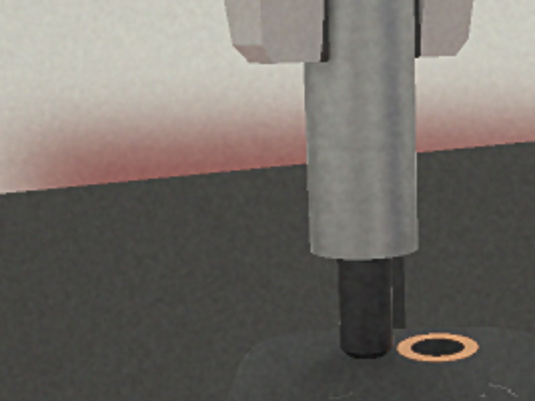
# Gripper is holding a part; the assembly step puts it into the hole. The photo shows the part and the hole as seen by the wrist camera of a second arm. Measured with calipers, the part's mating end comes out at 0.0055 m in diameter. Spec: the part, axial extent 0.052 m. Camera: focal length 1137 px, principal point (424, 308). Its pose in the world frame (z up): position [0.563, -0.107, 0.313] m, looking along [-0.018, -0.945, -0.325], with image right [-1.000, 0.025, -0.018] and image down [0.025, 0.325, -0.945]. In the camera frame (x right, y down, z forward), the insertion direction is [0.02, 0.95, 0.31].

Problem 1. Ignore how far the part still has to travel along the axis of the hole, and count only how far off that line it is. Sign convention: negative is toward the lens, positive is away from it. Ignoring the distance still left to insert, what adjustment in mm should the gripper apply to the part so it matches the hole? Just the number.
2.0
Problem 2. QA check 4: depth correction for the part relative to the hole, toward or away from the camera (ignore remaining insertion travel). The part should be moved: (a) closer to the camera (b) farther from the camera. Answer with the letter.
b
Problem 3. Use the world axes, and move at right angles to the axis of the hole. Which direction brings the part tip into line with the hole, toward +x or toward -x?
-x
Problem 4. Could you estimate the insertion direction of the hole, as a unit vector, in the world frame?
[0.00, 0.02, -1.00]
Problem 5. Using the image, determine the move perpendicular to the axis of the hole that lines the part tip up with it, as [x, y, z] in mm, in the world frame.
[-7.4, -2.0, 0.0]
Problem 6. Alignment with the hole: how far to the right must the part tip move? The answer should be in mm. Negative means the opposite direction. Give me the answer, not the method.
7.4
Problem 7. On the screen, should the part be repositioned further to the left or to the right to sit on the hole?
It should be repositioned further to the right.
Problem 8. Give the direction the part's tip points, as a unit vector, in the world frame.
[0.01, 0.09, -1.00]
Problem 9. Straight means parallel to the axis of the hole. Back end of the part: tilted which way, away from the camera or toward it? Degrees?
Away from the camera, 4°
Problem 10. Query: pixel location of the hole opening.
(437, 347)
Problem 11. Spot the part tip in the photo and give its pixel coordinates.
(366, 354)
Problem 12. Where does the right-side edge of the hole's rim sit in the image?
(464, 346)
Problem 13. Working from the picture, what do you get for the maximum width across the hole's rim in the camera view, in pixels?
54 px
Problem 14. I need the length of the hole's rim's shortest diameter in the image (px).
18 px
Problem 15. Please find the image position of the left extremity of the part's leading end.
(348, 354)
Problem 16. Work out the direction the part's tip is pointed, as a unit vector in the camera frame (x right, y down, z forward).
[0.01, 0.97, 0.24]
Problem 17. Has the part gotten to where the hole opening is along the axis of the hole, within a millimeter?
Yes
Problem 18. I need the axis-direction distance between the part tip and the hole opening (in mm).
0.2 mm
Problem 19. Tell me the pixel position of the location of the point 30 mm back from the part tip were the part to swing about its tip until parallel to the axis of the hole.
(355, 56)
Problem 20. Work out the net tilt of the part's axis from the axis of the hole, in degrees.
4 degrees
